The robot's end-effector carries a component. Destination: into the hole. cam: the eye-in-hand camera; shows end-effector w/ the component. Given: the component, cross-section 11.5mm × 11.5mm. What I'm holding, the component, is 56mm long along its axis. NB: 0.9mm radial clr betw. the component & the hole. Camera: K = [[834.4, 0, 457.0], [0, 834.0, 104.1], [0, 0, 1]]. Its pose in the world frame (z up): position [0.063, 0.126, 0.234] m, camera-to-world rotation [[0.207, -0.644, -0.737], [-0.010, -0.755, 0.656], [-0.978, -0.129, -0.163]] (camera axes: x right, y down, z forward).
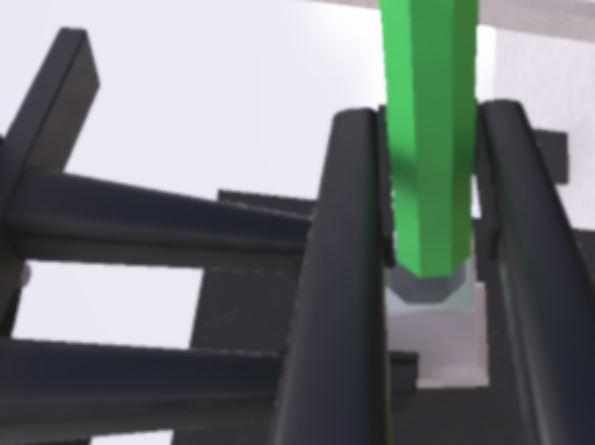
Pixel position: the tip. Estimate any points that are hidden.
(433,247)
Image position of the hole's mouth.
(425,269)
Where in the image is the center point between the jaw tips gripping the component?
(428,117)
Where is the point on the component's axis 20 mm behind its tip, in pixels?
(431,165)
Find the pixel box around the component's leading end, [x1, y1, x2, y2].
[399, 220, 466, 276]
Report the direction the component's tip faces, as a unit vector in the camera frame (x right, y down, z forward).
[-0.01, 0.71, 0.71]
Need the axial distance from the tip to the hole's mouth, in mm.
6.0
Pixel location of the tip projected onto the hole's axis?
(422,248)
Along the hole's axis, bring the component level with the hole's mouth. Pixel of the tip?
(435,268)
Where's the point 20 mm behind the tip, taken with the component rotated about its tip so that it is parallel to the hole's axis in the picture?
(423,165)
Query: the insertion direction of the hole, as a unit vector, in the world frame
[-0.96, -0.07, -0.26]
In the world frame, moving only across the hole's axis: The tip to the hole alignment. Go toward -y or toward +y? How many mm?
0.0 mm
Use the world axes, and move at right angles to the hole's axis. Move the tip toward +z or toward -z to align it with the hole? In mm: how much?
1.7 mm +z
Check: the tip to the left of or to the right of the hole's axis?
right
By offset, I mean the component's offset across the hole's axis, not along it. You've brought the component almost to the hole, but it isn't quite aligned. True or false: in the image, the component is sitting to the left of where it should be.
False
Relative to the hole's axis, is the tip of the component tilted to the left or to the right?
left
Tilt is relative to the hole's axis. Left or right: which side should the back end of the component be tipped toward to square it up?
Left
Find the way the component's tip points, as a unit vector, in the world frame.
[-0.98, -0.07, -0.20]
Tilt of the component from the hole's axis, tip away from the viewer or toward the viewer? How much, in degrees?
0°
